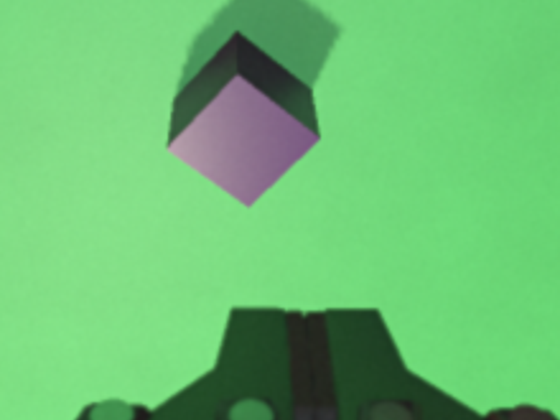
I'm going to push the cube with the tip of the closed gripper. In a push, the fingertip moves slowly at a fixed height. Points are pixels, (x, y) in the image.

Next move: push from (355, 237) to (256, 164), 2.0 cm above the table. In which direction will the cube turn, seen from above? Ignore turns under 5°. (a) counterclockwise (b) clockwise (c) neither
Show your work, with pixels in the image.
In the image, it goes mostly left.
The center of mass is at (242, 118). Projected to the push's height, it's at (242, 124).
The push's line passes below the center of mass.
Pushing left, below the center of mass, turns it clockwise.
Answer: b
